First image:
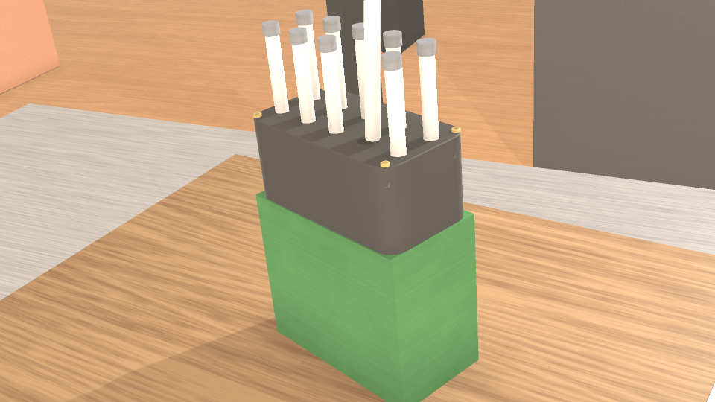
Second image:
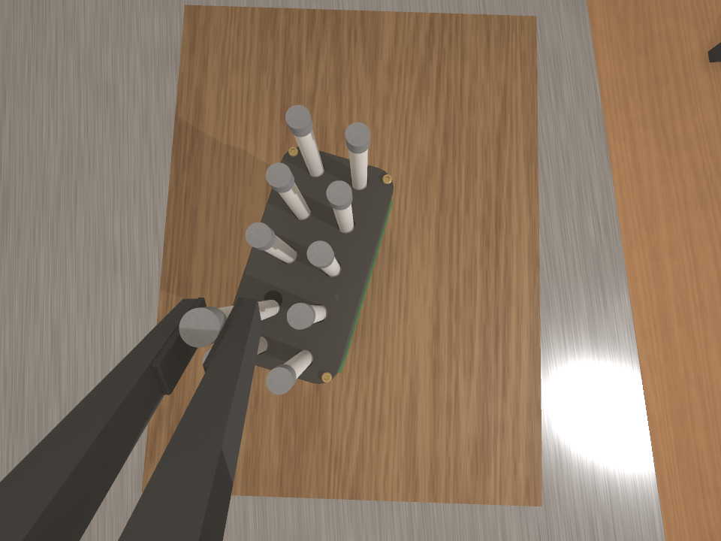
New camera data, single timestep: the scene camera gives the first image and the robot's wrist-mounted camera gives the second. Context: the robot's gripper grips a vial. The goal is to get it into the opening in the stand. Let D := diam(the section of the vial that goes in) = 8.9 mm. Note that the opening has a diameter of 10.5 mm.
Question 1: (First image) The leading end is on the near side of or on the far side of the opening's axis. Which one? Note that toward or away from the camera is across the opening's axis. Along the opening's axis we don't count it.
Near side
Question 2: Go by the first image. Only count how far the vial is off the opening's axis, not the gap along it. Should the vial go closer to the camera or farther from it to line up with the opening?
Farther
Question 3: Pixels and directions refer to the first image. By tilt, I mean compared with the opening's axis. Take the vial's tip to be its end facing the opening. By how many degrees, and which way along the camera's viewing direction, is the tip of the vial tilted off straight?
2° toward the camera
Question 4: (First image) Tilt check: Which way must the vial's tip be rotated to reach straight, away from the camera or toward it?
The tip must be rotated 2° away from the camera.
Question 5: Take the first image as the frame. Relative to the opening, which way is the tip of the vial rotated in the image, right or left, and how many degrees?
Left, 4 degrees
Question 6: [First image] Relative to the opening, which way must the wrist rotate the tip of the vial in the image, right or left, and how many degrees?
Right, 4 degrees
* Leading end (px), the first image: (372, 139)
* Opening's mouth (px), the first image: (366, 141)
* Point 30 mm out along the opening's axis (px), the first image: (362, 92)
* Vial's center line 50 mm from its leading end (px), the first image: (372, 54)
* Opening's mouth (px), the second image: (273, 299)
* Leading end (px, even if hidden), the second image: (271, 307)
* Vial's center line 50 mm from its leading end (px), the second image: (249, 313)
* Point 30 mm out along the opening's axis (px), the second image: (257, 298)
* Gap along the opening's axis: 2 mm
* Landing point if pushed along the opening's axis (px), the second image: (272, 307)
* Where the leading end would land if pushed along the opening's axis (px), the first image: (373, 142)
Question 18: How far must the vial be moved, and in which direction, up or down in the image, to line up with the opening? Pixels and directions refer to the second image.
5 mm up
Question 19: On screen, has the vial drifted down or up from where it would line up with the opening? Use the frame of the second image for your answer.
Down
